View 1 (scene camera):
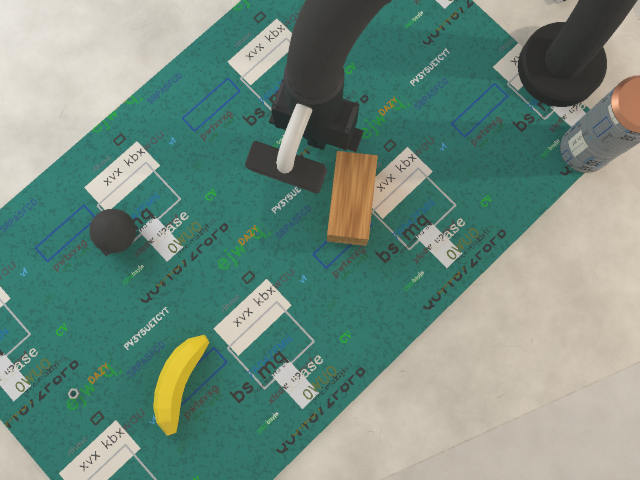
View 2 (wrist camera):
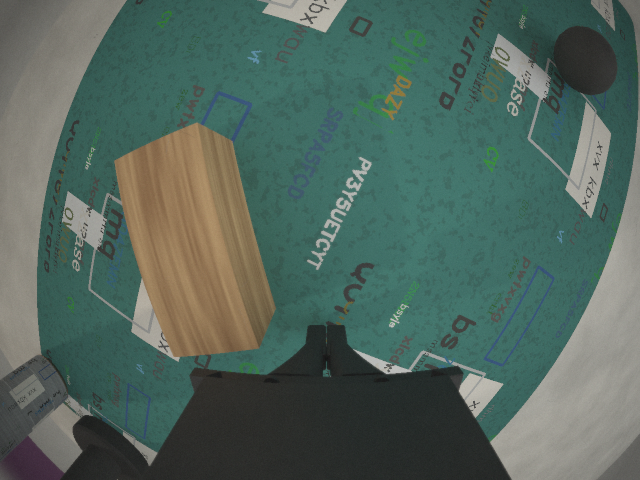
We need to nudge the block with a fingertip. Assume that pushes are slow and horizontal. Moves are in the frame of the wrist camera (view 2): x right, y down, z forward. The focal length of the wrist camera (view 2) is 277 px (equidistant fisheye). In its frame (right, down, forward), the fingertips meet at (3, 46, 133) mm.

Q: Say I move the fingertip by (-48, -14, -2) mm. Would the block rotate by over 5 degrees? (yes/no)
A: yes

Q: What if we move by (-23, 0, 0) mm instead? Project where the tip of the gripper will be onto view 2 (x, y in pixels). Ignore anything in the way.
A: (280, 332)

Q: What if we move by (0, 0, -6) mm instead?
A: (326, 336)
